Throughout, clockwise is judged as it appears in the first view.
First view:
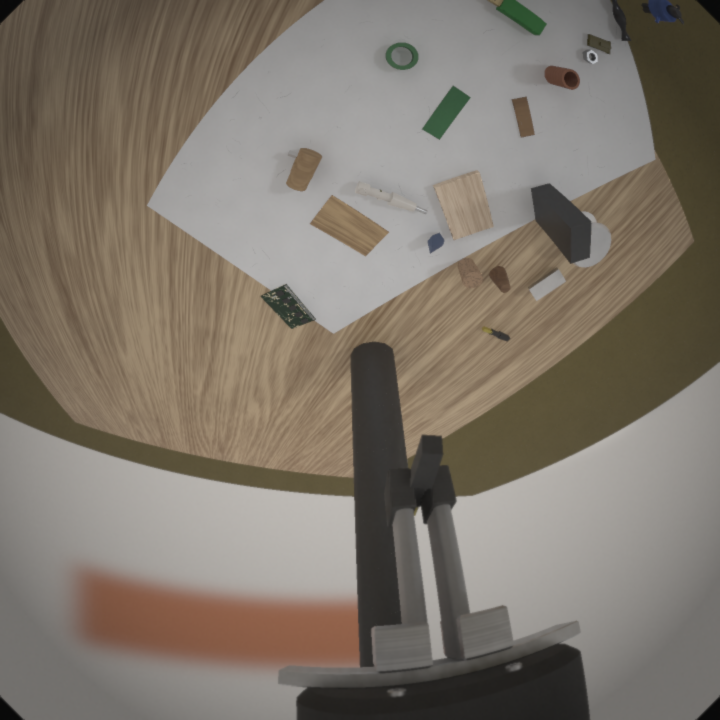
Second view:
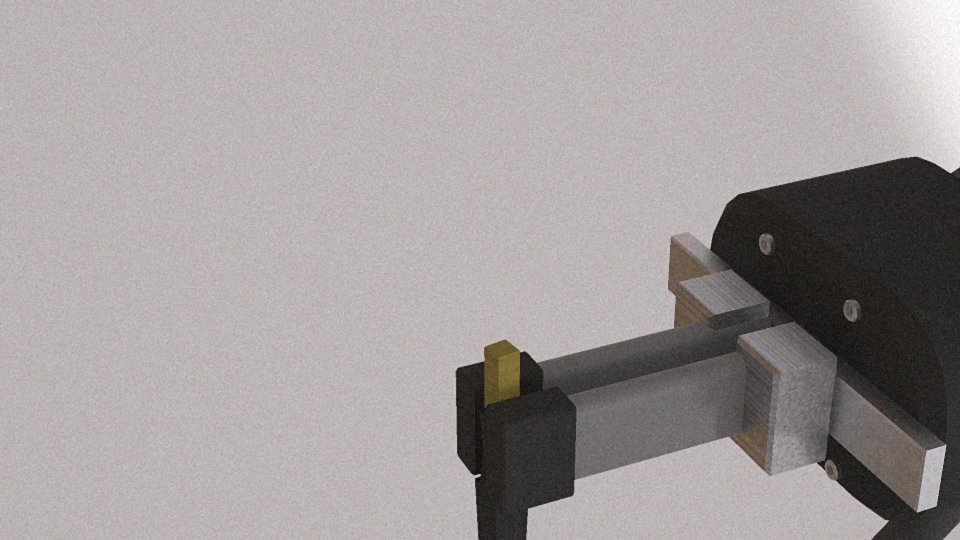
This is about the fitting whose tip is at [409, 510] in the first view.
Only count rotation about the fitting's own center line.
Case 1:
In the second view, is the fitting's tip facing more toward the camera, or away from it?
Toward
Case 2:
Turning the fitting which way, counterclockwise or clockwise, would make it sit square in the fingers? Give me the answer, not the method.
Counterclockwise
